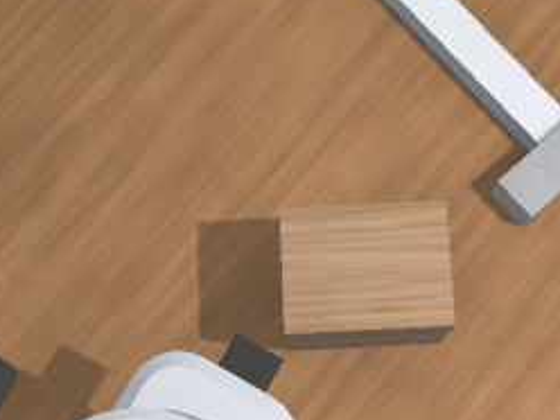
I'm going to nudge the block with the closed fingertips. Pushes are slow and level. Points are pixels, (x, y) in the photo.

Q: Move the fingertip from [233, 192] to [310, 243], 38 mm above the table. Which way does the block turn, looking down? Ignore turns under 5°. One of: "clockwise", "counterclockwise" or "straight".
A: straight

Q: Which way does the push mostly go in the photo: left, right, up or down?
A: right
